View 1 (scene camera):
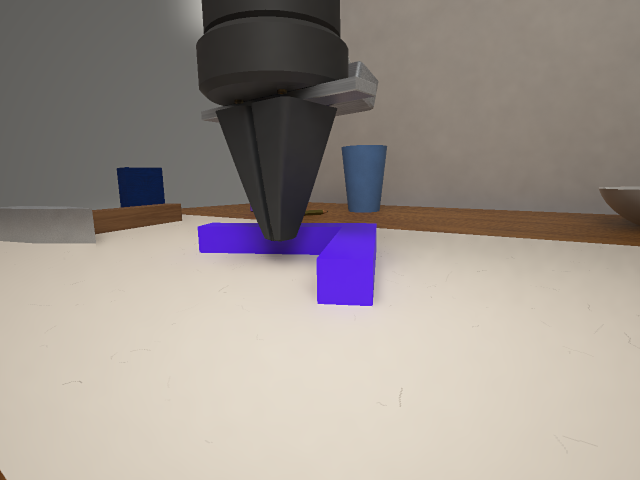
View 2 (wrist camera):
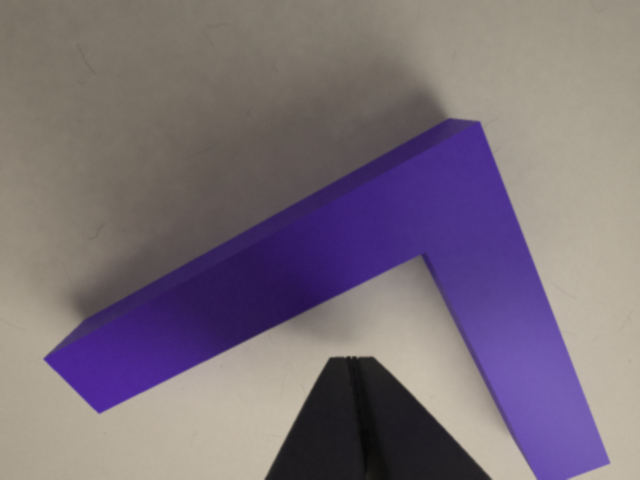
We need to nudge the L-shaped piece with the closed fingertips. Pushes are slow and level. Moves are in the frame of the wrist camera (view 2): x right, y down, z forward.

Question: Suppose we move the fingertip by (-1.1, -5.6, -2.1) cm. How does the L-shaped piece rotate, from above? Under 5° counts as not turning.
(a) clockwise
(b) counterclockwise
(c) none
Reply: a

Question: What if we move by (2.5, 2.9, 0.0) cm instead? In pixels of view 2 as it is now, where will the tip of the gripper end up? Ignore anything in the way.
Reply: (437, 473)

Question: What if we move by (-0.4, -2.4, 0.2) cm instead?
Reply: (336, 290)
